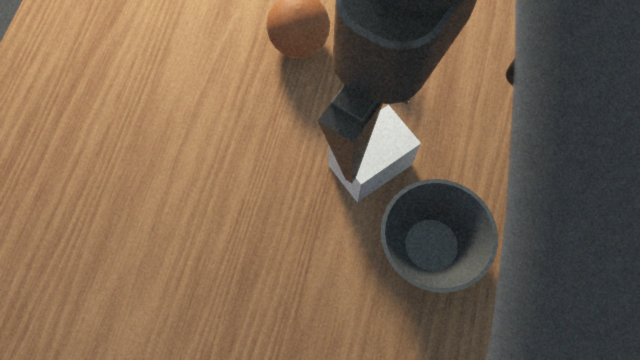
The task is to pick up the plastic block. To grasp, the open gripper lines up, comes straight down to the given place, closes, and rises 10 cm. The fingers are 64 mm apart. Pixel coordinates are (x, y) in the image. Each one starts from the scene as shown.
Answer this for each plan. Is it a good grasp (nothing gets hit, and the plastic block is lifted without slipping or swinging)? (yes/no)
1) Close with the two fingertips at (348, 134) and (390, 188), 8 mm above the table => yes
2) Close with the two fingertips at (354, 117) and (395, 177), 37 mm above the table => yes
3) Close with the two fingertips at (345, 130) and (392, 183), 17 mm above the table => yes
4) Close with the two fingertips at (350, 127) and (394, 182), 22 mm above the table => yes
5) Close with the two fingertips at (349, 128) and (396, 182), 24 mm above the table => yes
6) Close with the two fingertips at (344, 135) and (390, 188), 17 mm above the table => yes
